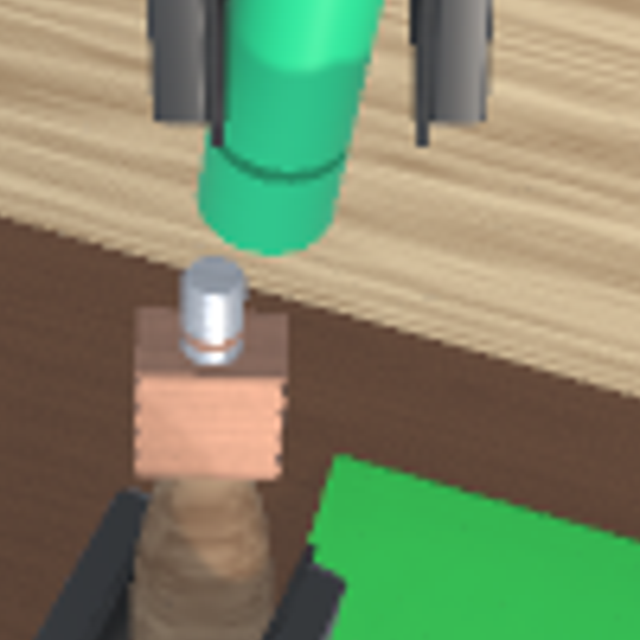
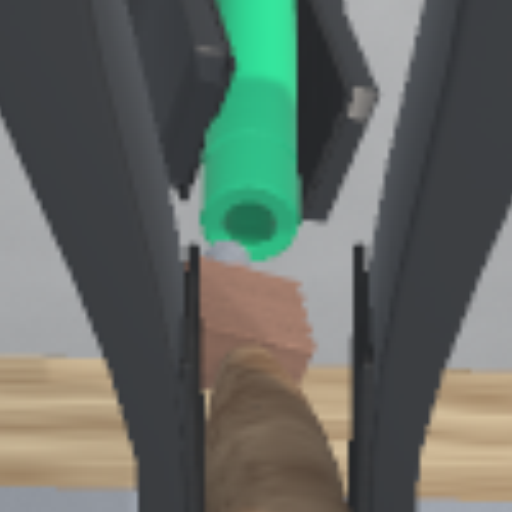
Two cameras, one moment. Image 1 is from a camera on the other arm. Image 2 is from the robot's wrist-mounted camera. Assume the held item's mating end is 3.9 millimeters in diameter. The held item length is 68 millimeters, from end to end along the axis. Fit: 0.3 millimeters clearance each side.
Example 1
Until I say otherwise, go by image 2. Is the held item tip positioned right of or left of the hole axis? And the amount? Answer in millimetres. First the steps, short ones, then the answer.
Tip at [225, 258], hole at [249, 225]
Gap along the axis ≈ 6.5 mm
Pushed straight in, it lands at [226, 211]
Its miss has a component of 23.5 px left
Scale that way ≈ 11.94 px/mm
Offset = 23.5 / 11.94 = 2.0 mm
=> 2.0 mm left
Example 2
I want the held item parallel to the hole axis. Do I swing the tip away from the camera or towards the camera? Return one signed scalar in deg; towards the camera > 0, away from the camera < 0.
5
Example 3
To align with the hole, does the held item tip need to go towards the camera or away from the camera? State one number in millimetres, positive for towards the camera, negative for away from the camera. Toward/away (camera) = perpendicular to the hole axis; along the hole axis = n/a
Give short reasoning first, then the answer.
Image 2: tip at [225, 258], hole at [249, 225]
Image 1: tip at [214, 275], hole at [265, 204]
Let g be the gap along the axis, d the offset away from image 2's camera, and s the offset to the right in image 2
s ≈ -2.0 mm
In image 2 it looks 2.7 mm out along the axis: 0.58 g + 0.81 d + 0.01 s = 2.7
In image 1 it looks 4.9 mm out along the axis: 0.64 g - 0.76 d + 0.15 s = 4.9
Solving: g = 6.5 mm, d = -1.3 mm
=> -1.3
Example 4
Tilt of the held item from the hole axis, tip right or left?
left
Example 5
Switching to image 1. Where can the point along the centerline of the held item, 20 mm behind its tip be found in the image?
[206, 488]
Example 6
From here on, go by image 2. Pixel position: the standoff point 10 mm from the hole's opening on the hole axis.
[248, 298]
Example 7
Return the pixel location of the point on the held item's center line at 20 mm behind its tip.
[254, 399]
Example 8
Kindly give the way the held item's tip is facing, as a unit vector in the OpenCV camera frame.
[-0.14, -0.66, 0.74]
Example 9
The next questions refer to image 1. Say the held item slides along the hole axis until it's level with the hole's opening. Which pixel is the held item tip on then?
[226, 209]
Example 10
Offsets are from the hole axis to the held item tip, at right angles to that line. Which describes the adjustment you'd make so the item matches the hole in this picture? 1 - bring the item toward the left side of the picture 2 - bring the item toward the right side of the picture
2
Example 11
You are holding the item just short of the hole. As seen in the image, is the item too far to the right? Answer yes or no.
No
